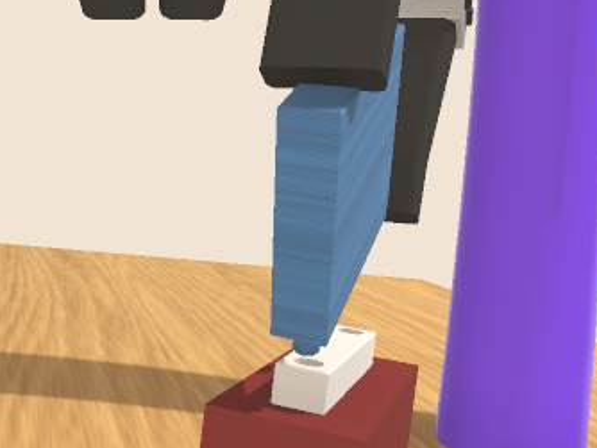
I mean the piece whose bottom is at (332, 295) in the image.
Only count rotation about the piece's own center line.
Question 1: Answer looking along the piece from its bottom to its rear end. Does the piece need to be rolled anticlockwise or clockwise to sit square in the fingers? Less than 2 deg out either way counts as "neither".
anticlockwise
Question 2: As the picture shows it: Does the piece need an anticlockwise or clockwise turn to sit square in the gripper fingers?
clockwise
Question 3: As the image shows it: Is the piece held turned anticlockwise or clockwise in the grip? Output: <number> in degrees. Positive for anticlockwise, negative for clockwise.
3
